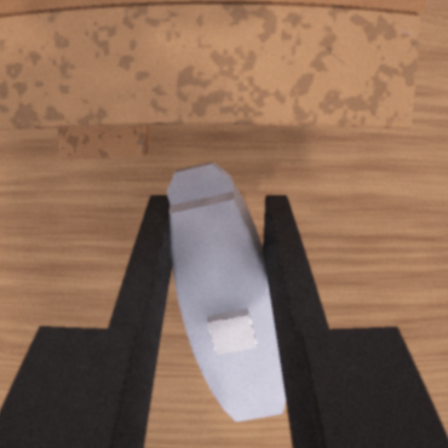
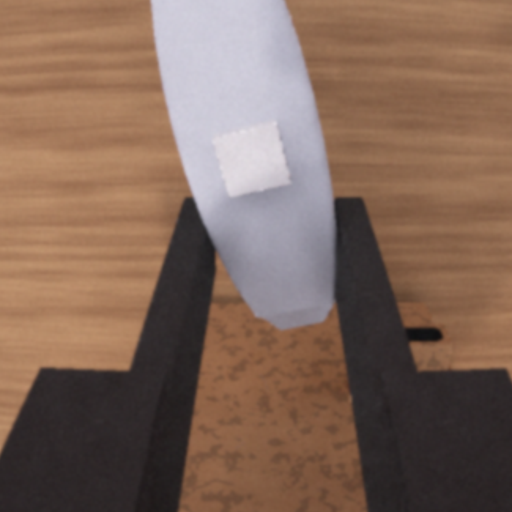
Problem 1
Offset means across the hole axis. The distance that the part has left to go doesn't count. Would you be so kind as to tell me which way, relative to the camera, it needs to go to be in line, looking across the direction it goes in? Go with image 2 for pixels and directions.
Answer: Away from the camera

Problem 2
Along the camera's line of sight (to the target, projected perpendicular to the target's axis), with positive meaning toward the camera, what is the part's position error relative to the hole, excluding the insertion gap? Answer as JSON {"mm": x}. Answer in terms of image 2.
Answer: {"mm": 3.7}

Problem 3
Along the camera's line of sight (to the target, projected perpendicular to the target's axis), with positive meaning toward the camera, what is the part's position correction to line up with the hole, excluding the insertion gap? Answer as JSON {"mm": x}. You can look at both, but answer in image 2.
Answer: {"mm": -3.7}

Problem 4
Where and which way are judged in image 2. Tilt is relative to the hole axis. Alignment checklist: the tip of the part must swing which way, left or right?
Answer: left

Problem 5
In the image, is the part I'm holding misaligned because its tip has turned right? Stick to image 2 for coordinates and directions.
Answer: Yes

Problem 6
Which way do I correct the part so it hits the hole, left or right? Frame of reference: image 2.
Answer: right

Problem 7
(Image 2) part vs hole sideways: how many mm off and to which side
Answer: 21.9 mm, left
